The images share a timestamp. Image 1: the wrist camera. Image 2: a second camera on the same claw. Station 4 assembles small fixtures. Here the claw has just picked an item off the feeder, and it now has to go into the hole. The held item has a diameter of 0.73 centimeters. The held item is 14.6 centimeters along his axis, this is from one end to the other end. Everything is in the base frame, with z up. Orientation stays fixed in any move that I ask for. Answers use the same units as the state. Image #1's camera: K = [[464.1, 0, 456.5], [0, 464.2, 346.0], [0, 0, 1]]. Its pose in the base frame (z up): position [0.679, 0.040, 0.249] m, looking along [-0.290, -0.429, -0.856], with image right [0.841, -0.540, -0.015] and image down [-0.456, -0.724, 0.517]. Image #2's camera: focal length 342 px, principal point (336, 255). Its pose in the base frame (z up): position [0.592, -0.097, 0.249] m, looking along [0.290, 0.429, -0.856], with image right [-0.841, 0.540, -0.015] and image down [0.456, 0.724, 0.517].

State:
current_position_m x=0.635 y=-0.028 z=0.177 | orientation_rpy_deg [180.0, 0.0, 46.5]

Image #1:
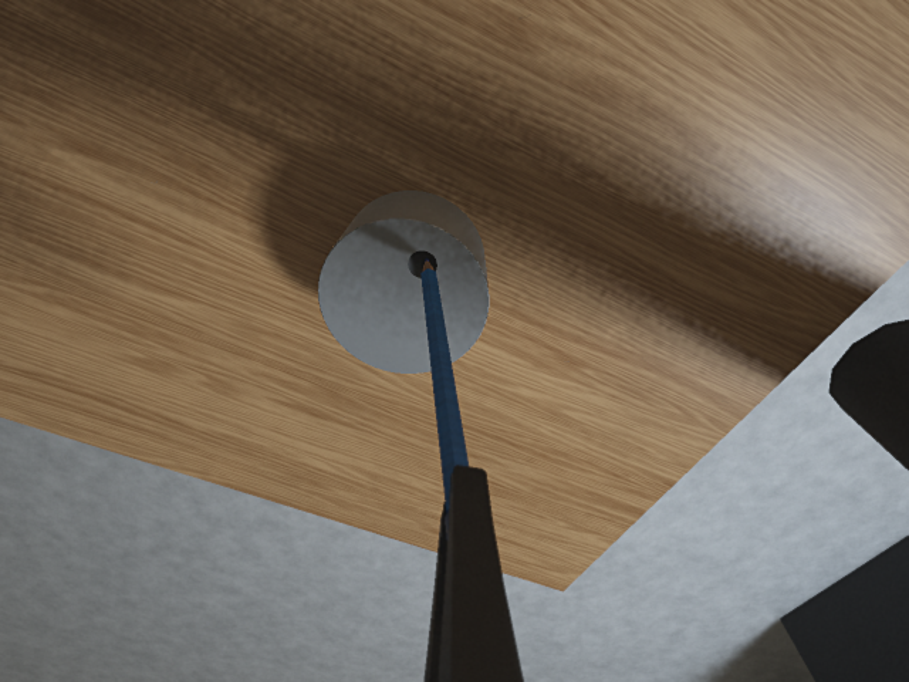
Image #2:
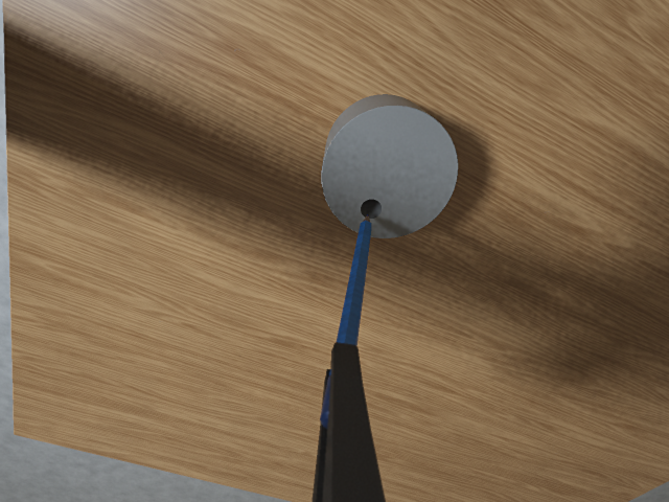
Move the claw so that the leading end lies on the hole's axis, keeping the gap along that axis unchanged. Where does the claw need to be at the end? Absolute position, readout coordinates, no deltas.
x=0.631 y=-0.030 z=0.177
